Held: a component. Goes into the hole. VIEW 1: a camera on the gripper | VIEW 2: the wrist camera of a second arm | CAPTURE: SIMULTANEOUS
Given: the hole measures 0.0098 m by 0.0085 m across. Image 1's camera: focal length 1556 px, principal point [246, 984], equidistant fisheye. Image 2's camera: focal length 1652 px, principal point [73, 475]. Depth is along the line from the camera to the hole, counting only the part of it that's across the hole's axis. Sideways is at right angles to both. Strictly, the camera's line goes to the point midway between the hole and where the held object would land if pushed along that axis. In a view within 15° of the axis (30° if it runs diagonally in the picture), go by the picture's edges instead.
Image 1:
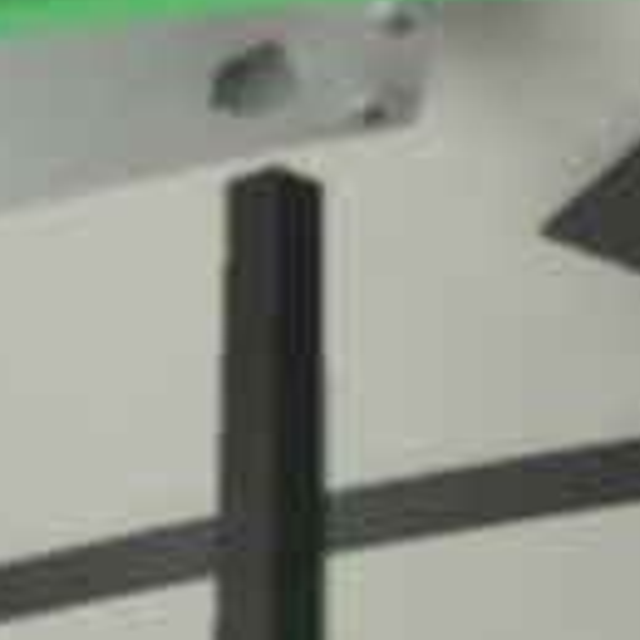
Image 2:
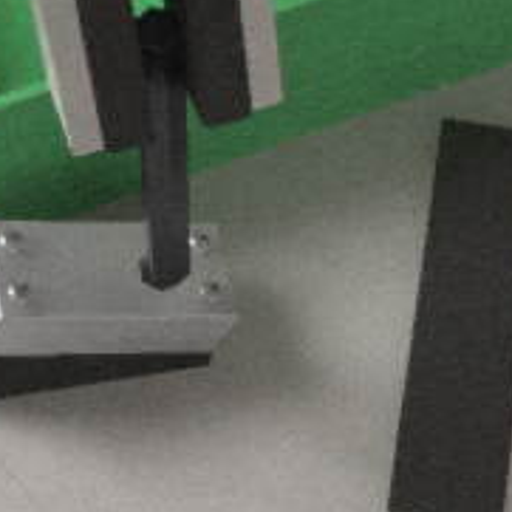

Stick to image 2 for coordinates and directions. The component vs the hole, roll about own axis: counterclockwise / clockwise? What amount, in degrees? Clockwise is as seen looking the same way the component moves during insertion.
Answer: counterclockwise, 5°

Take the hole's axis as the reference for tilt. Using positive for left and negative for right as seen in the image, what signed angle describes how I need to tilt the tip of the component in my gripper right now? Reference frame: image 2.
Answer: 17°

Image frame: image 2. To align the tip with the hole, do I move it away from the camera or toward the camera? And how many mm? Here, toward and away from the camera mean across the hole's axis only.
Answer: away, 4 mm

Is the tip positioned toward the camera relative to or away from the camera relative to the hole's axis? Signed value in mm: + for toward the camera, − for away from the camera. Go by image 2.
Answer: 4

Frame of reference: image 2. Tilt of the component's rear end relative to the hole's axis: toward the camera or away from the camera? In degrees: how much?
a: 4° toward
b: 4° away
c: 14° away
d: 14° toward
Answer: d
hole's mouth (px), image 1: [261, 79]
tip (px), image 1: [273, 193]
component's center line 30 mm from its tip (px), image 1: [270, 515]
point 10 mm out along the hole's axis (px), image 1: [307, 167]
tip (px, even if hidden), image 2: [169, 269]
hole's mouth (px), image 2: [159, 271]
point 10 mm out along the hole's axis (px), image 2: [175, 247]
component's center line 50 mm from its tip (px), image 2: [162, 136]
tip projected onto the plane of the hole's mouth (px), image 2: [155, 290]
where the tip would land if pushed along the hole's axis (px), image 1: [236, 118]
